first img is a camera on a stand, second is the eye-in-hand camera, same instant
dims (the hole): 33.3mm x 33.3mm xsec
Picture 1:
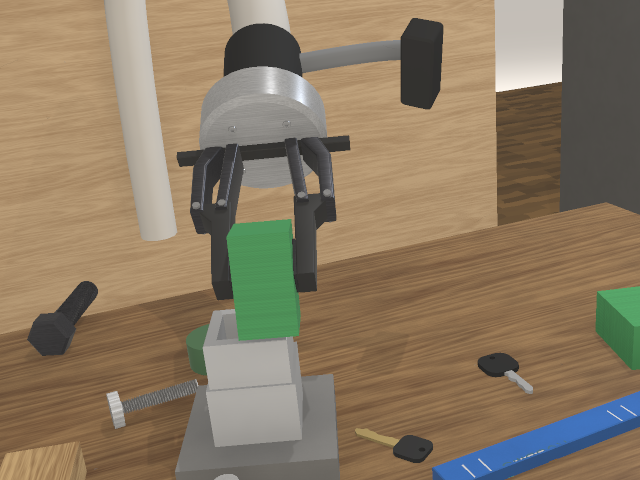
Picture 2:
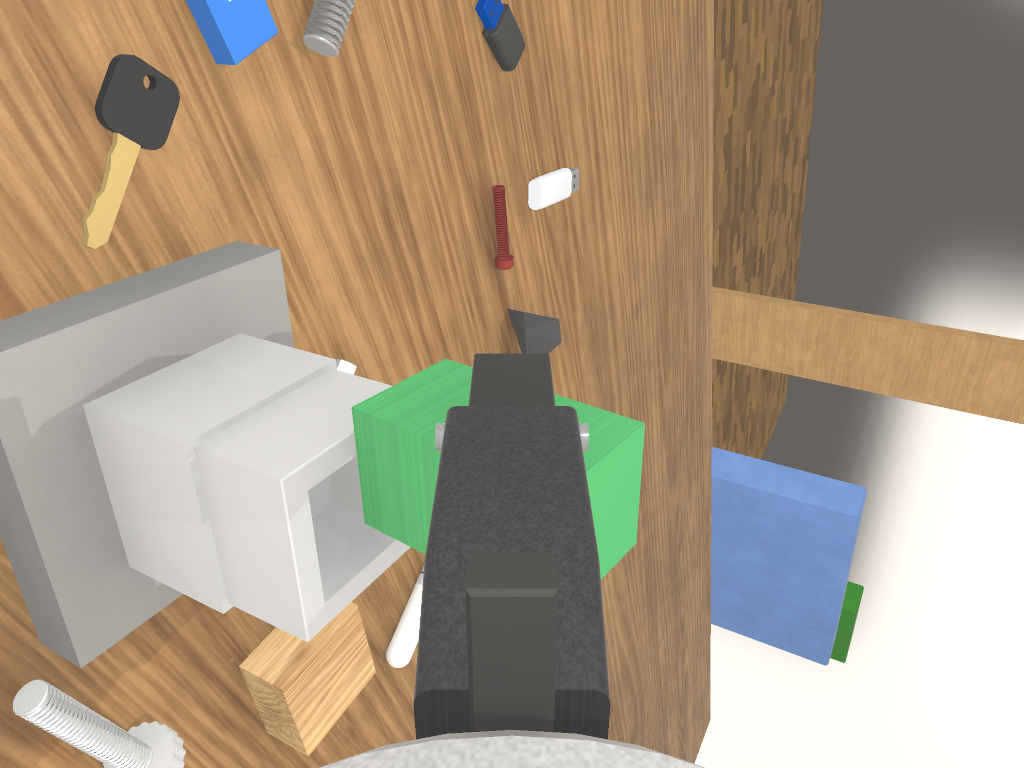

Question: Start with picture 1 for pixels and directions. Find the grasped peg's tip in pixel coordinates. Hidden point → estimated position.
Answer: (270, 327)

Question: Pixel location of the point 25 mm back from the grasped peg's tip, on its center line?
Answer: (266, 285)

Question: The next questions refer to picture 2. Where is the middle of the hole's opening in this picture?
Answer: (362, 512)

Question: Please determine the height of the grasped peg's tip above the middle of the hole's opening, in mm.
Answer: 3.8

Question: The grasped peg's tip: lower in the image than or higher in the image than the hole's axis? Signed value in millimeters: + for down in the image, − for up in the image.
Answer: -20.9

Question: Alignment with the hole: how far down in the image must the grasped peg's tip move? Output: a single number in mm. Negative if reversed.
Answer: 20.9

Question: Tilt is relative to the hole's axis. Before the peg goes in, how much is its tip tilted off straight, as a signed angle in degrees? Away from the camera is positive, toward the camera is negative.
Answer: +5°

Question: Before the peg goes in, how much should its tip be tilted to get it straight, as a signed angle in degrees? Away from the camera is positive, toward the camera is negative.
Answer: -5°

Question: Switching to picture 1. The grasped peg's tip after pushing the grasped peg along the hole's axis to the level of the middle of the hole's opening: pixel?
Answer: (271, 333)

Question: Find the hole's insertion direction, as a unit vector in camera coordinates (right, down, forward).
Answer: [0.09, 0.93, 0.34]

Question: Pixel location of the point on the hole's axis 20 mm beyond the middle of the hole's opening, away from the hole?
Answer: (243, 293)

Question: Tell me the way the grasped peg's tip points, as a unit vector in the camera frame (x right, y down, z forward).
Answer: [0.09, 0.97, 0.23]

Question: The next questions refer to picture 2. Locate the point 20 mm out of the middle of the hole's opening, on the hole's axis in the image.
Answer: (427, 537)

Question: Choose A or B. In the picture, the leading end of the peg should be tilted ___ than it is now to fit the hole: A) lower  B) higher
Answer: A

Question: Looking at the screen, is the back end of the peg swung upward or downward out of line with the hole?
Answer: downward

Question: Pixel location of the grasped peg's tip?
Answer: (406, 439)

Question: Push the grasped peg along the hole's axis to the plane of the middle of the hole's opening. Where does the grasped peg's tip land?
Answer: (394, 435)

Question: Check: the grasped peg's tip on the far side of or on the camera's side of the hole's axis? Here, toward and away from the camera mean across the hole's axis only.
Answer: Far side

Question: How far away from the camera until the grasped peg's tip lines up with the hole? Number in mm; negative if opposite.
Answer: -1.5

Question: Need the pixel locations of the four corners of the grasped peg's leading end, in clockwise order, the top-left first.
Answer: (351, 407), (445, 358), (451, 465), (364, 523)

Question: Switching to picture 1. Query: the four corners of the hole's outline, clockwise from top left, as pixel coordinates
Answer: (222, 314), (277, 309), (274, 335), (216, 340)

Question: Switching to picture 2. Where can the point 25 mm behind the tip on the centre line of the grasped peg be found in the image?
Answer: (482, 470)

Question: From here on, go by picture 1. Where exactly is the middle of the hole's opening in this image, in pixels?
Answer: (247, 324)
